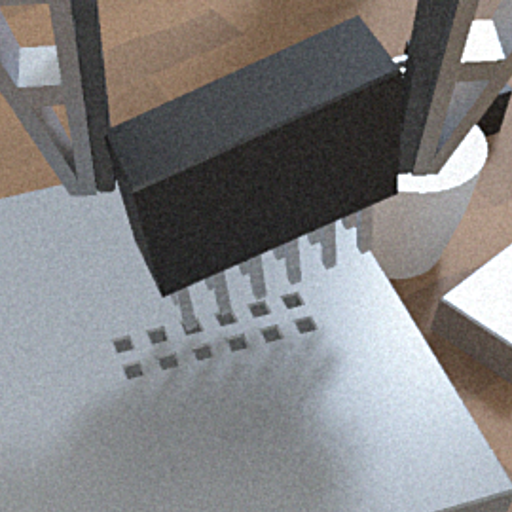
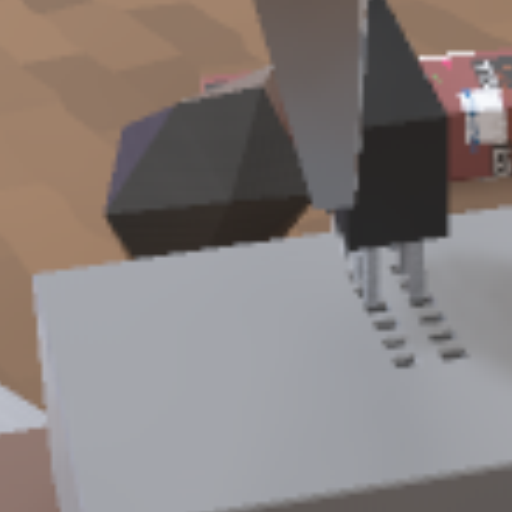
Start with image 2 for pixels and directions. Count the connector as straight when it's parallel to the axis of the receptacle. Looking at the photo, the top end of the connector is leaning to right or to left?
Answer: right
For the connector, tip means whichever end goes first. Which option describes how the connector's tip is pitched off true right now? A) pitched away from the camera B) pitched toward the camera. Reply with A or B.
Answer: A
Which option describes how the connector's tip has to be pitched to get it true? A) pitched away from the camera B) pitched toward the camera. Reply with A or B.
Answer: B
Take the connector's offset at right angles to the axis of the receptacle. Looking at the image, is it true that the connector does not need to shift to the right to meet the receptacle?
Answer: No
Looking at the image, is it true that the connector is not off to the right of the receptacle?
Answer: Yes
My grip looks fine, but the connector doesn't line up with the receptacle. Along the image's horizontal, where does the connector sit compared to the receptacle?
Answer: To the left of it.
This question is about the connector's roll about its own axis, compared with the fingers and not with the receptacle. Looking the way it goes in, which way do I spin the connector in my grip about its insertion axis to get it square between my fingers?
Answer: Clockwise
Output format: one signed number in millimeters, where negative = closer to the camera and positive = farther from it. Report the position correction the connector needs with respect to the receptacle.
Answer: -8.2
